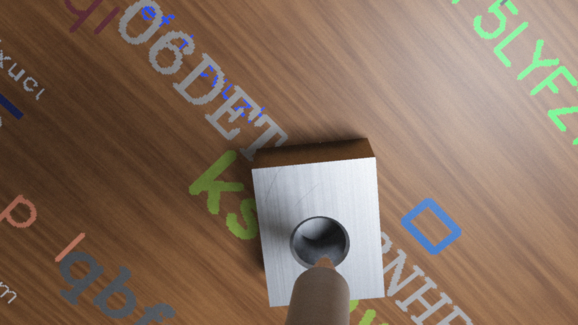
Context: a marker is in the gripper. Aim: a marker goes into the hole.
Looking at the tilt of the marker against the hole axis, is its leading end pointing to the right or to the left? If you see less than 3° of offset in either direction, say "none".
Right
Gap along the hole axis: 6.1 mm
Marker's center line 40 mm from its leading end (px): (318, 312)
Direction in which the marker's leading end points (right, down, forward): [0.11, -0.21, 0.97]
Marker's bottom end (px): (325, 256)
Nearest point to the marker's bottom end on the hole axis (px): (320, 252)
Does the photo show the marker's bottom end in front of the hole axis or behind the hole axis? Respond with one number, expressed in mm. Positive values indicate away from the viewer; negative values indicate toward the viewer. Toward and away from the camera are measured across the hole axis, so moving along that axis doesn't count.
1.6
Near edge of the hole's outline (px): (317, 219)
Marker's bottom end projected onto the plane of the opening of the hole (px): (324, 247)
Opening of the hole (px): (319, 244)
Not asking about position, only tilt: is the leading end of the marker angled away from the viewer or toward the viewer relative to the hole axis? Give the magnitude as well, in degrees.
Away, 5.5°
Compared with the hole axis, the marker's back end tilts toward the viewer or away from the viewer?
Toward
